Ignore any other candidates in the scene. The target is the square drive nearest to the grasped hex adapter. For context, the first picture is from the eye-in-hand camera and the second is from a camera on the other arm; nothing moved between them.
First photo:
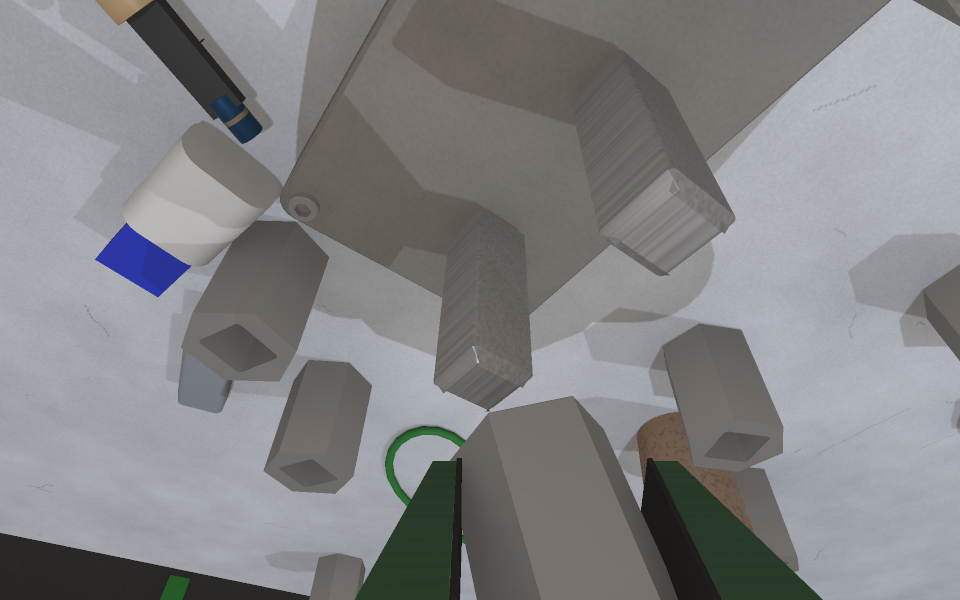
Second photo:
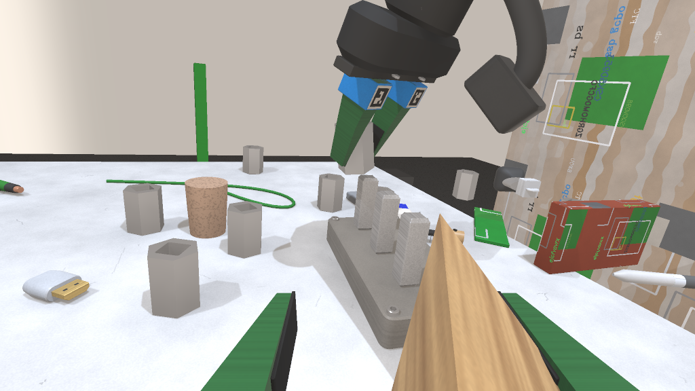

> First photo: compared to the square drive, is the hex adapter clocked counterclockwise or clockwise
counterclockwise
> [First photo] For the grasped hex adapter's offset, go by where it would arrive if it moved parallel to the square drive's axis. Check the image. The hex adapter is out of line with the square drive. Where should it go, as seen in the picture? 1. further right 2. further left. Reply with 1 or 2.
2
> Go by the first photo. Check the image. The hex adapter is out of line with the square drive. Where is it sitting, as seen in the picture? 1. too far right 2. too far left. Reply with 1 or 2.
1
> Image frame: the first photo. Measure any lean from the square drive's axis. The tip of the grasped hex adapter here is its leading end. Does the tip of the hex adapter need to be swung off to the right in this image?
Yes.
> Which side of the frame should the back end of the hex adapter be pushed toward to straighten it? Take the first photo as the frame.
Left
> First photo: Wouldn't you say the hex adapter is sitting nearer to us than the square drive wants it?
No
